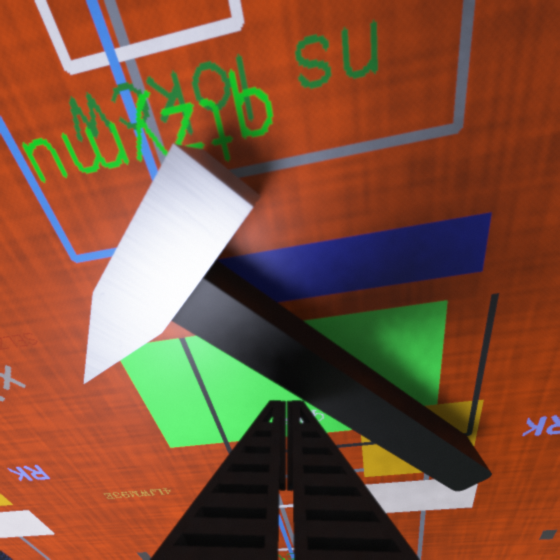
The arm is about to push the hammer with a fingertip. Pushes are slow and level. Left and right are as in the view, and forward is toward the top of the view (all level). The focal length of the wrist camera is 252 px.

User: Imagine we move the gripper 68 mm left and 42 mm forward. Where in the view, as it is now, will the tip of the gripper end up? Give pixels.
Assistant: (111, 324)

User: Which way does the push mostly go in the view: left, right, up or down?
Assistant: left

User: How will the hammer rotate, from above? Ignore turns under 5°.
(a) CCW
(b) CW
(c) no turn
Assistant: b

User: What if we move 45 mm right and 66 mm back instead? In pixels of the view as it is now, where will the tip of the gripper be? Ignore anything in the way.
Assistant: (366, 488)
